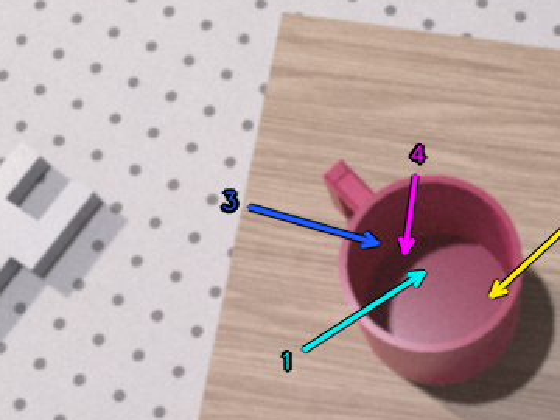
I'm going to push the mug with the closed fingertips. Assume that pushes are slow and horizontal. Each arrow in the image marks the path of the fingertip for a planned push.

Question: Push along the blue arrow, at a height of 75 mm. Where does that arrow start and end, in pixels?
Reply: From (250, 207) to (376, 243)

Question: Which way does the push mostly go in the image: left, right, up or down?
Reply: right

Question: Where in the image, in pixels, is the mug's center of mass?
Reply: (427, 280)

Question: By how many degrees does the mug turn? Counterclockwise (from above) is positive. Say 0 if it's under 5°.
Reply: 0
